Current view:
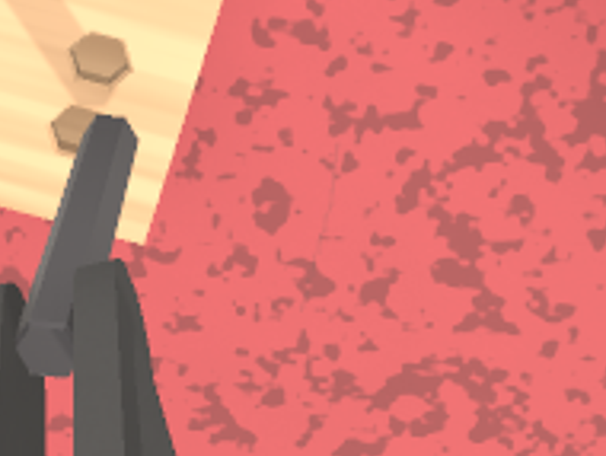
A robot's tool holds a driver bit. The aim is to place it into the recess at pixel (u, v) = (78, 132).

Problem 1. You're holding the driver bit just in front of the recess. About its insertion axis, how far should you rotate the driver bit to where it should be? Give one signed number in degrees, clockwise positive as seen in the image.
+15°

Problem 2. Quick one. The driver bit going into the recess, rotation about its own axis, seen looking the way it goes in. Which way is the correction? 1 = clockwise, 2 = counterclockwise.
1

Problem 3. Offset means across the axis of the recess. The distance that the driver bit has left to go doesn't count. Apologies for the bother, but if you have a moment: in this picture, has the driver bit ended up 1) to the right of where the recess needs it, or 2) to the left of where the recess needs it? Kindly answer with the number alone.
1

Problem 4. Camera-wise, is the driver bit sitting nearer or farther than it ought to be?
nearer

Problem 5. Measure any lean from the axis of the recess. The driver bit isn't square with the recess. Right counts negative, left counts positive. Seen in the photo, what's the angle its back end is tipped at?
5°
